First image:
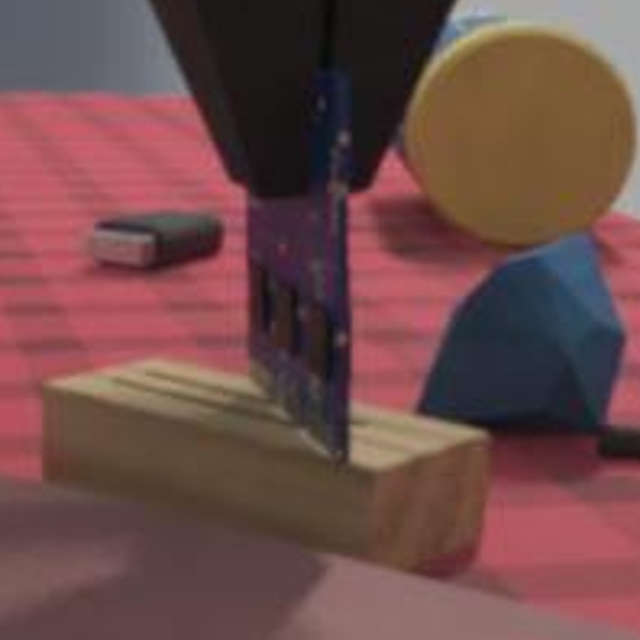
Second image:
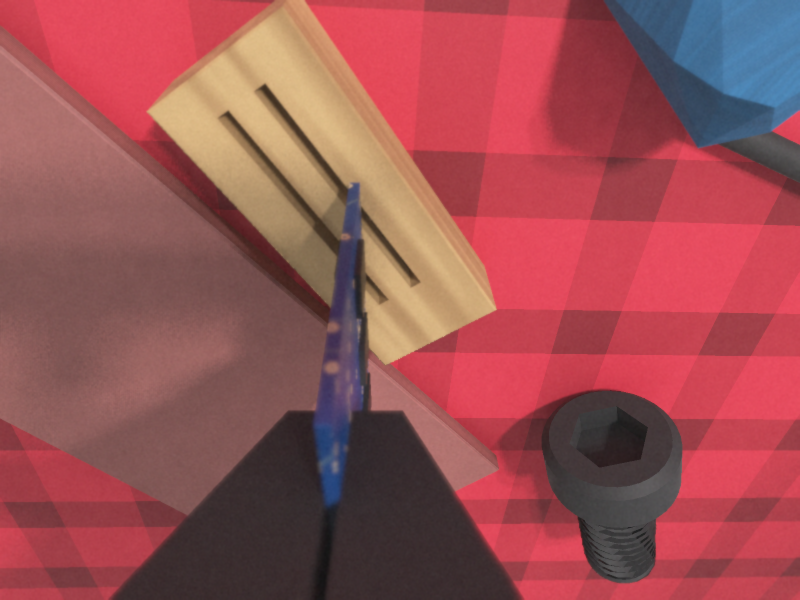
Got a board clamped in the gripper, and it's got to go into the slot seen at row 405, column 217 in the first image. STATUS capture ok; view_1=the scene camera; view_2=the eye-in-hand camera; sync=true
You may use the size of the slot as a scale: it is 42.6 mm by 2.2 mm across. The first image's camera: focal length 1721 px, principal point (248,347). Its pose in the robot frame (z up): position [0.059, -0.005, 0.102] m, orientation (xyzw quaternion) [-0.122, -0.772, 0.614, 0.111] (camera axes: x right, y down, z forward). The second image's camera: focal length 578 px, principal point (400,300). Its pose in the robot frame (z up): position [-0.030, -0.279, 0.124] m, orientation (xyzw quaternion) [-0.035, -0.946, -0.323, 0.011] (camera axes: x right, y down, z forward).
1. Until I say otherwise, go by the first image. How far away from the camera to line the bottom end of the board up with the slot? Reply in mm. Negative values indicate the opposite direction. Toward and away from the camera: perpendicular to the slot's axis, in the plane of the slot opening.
11
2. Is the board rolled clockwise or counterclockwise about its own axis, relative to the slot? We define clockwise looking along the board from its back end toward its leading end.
clockwise
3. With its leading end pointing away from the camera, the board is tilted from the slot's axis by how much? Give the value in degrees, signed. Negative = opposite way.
1.4
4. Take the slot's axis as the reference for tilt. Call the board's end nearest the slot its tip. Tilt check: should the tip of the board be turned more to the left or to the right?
left
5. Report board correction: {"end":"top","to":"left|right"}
{"end":"top","to":"right"}
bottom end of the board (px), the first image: (295,418)
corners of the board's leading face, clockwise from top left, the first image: (248,381), (259,380), (349,461), (337,463)
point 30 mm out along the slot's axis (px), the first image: (221,198)
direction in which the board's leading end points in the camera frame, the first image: [0.02, 0.97, 0.24]
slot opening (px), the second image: (312,219)
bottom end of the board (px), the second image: (360,288)
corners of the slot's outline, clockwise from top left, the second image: (217,118), (228,110), (388,299), (378,305)
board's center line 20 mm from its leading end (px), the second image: (353,368)
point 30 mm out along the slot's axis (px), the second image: (294,338)
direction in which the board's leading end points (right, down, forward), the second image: [0.00, -0.62, 0.78]
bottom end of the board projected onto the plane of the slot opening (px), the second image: (360,284)
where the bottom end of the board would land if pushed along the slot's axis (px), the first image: (294,428)
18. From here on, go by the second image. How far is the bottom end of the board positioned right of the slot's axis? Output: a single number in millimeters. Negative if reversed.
9
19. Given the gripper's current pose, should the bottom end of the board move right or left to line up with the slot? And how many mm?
9 mm left
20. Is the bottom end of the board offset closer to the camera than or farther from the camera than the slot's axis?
farther
